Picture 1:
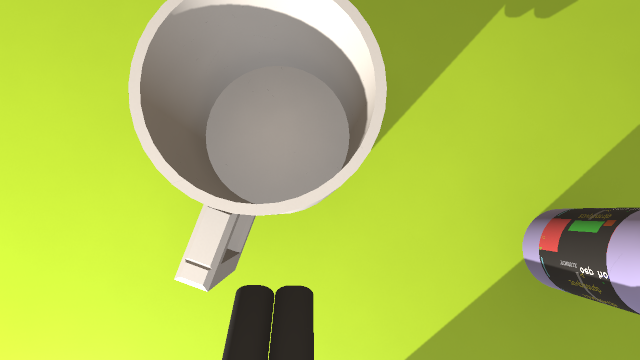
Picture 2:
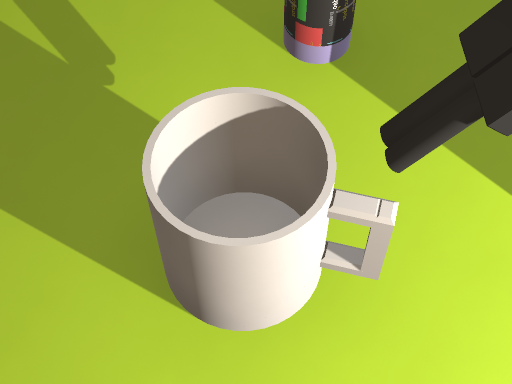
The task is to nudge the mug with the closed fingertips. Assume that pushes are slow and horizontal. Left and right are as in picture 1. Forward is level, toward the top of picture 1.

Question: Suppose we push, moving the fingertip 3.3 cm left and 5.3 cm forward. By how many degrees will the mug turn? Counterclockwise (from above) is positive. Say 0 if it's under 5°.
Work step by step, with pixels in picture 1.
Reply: The push goes from (274, 294) to (176, 128).
In picture 1, it goes mostly up.
The center of mass is at (267, 134). Projected to the push's height, it's at (255, 110).
The push's line passes left of the center of mass.
Pushing up, left of the center of mass, turns it clockwise.
Answer: -29

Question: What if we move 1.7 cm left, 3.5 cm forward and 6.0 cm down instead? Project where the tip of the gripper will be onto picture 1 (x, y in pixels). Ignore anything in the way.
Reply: (249, 192)

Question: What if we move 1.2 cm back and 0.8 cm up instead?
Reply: (272, 340)
